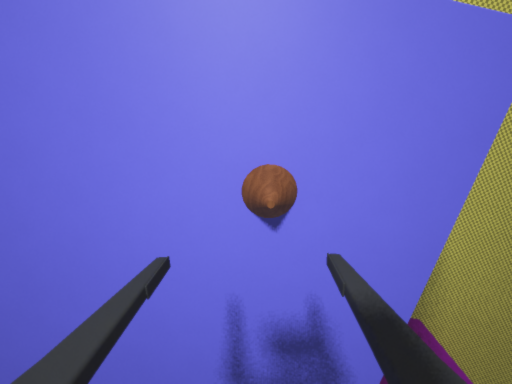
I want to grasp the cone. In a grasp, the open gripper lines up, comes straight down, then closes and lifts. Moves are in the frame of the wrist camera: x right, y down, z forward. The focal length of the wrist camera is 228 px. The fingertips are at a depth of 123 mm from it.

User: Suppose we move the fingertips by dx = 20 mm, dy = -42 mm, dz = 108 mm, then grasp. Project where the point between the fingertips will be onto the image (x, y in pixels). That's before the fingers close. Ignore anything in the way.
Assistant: (270, 187)

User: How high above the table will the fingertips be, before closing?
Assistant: 29 mm

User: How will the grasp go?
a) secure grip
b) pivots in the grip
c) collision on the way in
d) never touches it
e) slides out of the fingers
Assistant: e
